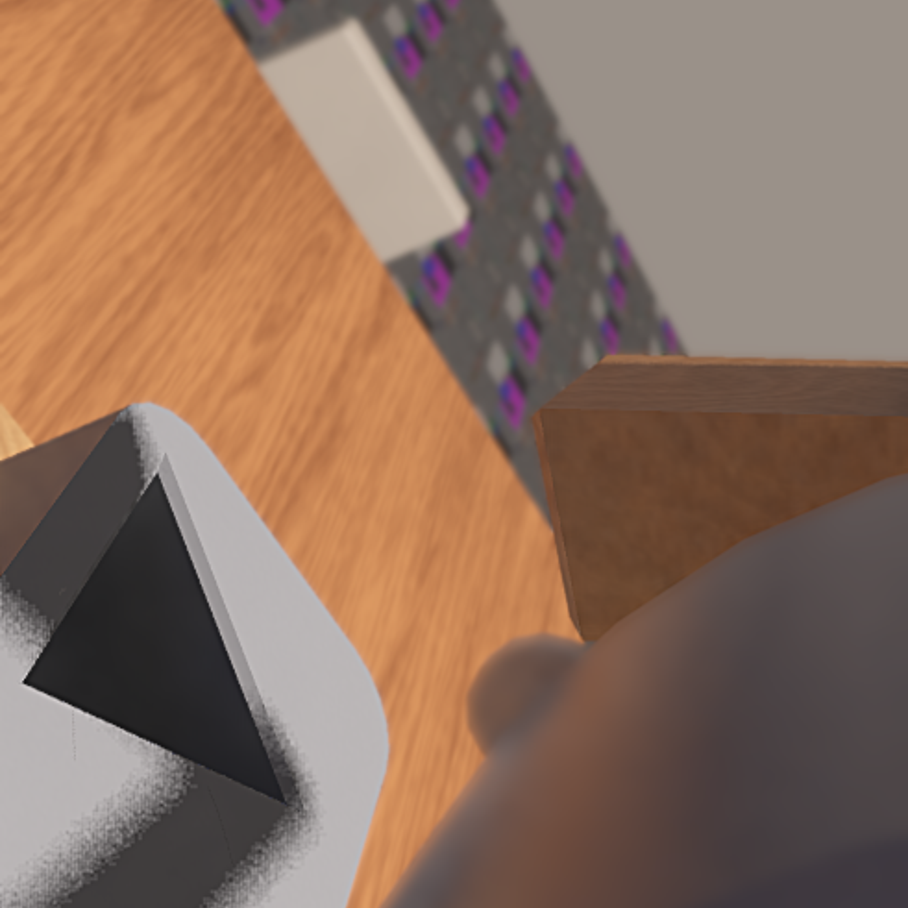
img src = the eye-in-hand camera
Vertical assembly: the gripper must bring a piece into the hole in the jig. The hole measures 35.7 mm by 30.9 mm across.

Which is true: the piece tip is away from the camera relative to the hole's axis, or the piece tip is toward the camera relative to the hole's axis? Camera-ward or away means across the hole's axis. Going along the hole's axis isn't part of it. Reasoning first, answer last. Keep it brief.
Tip at (565, 467), hole at (173, 646)
Gap along the axis ≈ 40.5 mm
Pushed straight in, it lands at (182, 628)
Its miss has a component of 16.0 px away from the camera
Scale that way ≈ 5.88 px/mm
Offset = 16.0 / 5.88 = 2.7 mm
Answer: away
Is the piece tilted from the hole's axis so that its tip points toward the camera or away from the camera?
toward
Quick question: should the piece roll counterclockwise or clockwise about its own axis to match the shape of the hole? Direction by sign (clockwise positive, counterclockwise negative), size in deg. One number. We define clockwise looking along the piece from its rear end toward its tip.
-17
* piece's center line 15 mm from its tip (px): (726, 471)
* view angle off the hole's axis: 60°
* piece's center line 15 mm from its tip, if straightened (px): (712, 406)
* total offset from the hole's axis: 3.0 mm
